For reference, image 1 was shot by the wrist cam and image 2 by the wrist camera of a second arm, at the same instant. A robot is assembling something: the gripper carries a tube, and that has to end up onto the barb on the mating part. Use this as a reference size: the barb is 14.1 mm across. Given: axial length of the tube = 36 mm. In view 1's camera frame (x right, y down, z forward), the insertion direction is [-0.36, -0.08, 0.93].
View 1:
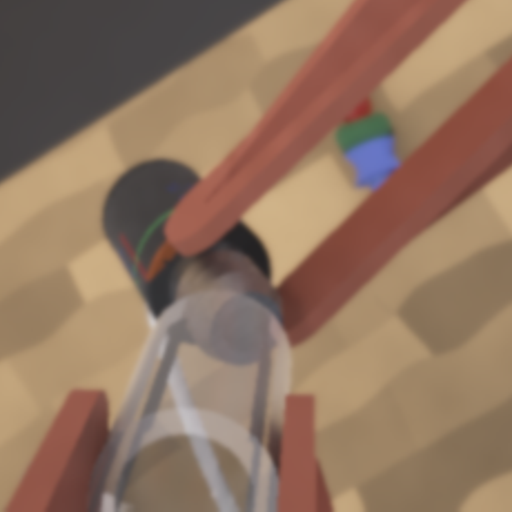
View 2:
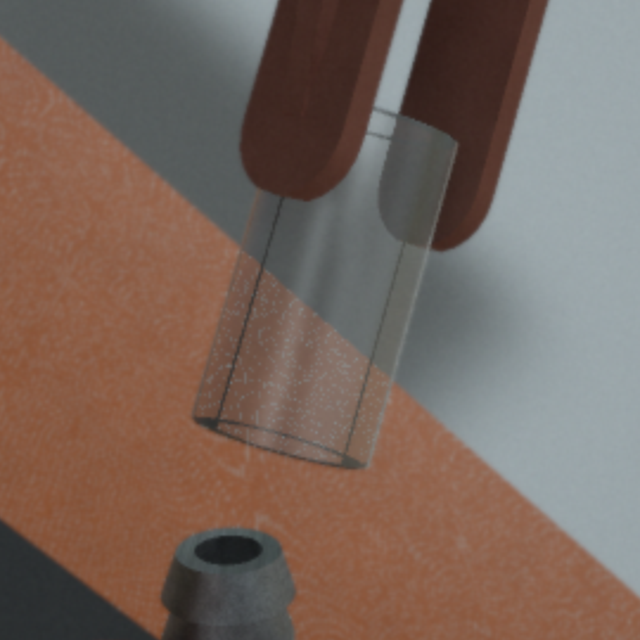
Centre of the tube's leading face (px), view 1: (217,361)
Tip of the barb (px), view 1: (246,328)
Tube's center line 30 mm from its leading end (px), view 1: (191,472)
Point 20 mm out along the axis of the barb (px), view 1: (291,387)
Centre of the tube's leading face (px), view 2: (279,442)
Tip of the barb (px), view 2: (228,549)
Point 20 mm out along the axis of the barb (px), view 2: (229,363)
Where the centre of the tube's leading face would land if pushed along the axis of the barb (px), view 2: (279,529)
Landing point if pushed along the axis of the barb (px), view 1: (199,334)
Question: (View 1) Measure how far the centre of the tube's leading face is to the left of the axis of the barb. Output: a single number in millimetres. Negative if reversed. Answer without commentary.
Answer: 7
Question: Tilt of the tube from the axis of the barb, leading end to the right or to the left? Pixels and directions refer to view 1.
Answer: Right
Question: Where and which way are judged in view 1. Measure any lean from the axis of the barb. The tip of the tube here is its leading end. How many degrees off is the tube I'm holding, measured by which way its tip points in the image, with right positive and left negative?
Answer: 21°
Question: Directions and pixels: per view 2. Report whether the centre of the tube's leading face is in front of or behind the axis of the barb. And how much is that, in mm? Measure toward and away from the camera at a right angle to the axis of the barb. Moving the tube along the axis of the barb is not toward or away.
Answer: Behind, 5 mm
